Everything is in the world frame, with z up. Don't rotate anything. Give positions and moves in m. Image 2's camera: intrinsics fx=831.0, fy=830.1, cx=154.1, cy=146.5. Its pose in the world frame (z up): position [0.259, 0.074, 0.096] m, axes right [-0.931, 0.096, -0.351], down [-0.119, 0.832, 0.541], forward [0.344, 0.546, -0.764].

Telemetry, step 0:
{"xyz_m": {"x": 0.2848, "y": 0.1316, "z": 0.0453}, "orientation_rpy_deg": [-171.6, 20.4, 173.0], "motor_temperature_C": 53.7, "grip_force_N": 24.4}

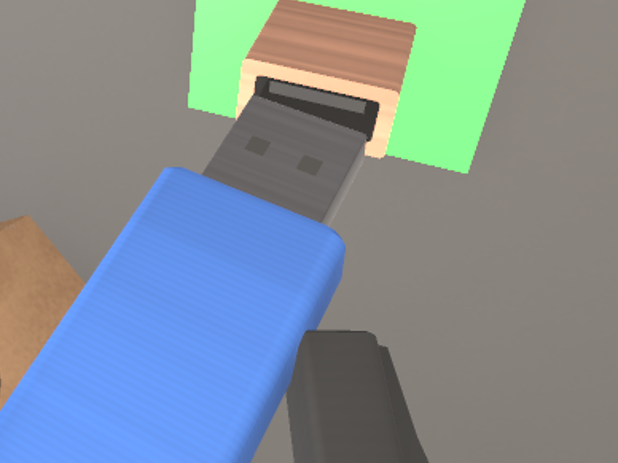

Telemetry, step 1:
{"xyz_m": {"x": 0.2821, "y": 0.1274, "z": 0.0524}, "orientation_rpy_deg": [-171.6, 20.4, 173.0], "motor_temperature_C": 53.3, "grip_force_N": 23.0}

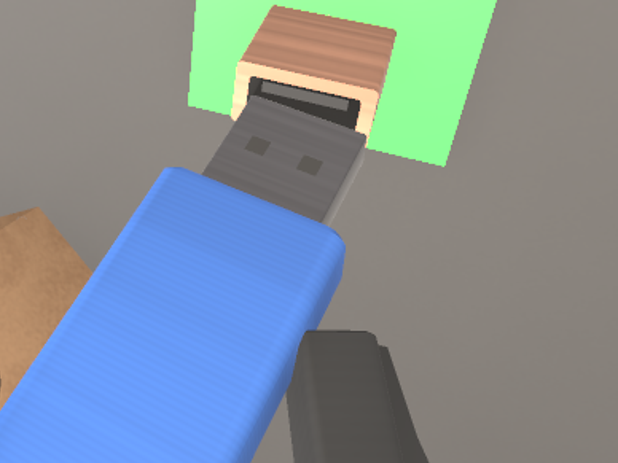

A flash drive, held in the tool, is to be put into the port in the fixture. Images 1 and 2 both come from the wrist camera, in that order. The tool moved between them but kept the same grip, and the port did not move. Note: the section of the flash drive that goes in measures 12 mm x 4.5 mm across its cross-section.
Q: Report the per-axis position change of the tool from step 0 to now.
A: {"x": -0.0027, "y": -0.0042, "z": 0.0071}
